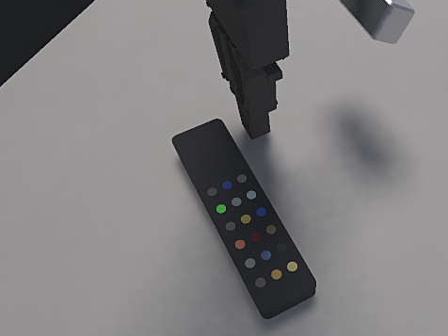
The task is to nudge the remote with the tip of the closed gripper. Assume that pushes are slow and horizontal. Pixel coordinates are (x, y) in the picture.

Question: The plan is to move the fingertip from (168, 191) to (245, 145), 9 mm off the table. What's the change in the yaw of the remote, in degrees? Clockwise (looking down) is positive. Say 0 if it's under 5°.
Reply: 35
